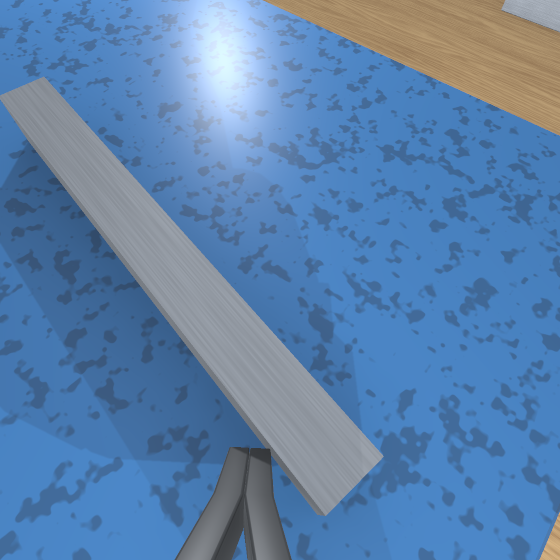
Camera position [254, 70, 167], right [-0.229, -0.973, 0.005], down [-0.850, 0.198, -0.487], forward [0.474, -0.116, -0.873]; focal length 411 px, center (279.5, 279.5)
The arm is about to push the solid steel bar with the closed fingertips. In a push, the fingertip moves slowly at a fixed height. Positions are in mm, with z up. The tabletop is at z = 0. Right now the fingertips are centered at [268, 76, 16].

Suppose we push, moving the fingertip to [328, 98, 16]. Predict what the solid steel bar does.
It slides along with almost no turn.
